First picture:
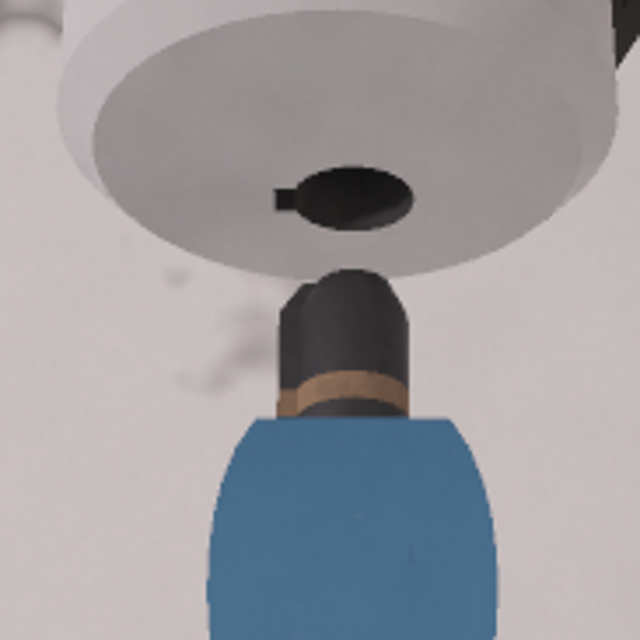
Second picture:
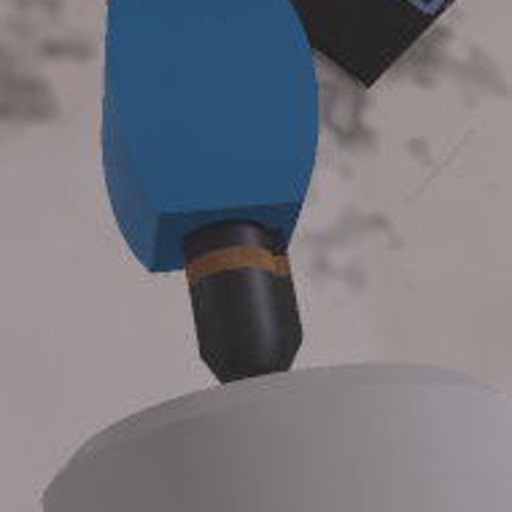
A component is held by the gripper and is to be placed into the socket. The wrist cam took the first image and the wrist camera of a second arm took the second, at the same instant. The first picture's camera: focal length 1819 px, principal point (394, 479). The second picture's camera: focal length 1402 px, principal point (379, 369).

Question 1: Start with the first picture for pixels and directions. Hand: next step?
It's lined up and straight, so slide it straight in.
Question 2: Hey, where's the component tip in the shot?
(352, 287)
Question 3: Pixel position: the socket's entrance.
(352, 200)
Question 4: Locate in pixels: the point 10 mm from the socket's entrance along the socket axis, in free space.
(352, 331)
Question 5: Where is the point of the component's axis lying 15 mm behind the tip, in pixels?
(352, 497)
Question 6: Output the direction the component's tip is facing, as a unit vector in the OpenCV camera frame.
[-0.01, -0.92, 0.39]
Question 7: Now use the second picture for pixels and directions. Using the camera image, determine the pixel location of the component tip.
(249, 375)
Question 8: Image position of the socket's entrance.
(263, 455)
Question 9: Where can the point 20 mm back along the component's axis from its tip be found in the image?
(210, 154)
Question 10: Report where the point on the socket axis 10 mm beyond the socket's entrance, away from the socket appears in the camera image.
(242, 338)
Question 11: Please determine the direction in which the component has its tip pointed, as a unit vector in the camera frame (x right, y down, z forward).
[0.19, 0.93, -0.30]
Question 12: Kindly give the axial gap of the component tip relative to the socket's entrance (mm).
6.7
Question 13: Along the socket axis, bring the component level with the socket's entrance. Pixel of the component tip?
(263, 455)
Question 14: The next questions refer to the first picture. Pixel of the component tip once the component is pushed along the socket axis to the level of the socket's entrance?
(352, 200)
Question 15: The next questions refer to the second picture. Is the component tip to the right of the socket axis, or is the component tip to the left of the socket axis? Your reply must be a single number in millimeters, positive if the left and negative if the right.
0.0
